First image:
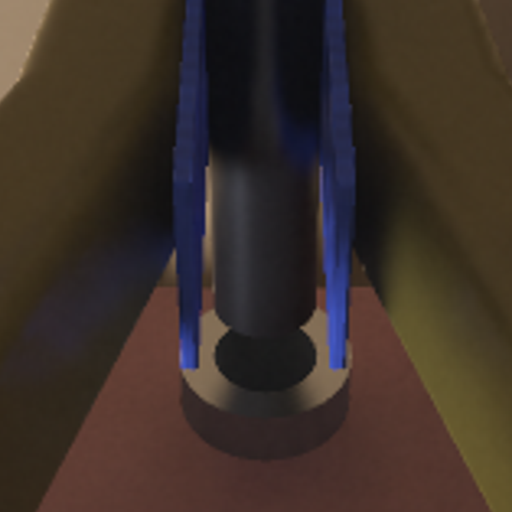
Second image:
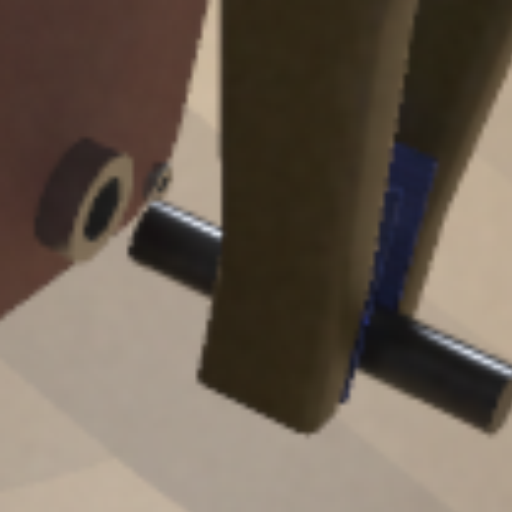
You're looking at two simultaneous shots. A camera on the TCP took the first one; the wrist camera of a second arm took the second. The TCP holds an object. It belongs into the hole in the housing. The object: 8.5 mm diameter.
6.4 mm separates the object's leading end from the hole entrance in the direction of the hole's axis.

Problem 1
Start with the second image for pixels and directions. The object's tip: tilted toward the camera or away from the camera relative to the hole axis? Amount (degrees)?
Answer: 0 degrees
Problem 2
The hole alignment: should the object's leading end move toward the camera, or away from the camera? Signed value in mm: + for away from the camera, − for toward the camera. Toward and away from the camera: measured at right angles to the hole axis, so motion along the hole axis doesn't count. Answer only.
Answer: -0.1
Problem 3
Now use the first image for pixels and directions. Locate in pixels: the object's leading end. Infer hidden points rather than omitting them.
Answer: (264, 301)
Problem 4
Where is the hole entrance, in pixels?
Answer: (265, 354)
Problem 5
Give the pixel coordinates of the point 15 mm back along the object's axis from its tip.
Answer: (264, 160)
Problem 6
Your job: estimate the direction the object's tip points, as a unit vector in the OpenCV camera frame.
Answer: [0.00, 0.86, 0.51]
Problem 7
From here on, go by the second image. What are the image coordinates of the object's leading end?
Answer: (146, 230)
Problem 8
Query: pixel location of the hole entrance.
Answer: (103, 209)
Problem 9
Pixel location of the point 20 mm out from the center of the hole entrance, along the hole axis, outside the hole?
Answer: (242, 276)
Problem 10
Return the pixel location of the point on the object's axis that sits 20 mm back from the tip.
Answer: (288, 298)
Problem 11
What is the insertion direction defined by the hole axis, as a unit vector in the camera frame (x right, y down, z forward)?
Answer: [-0.82, -0.35, 0.45]
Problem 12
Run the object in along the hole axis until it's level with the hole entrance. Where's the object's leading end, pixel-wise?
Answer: (103, 209)
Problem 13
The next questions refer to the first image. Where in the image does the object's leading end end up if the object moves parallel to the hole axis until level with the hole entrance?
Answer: (264, 354)
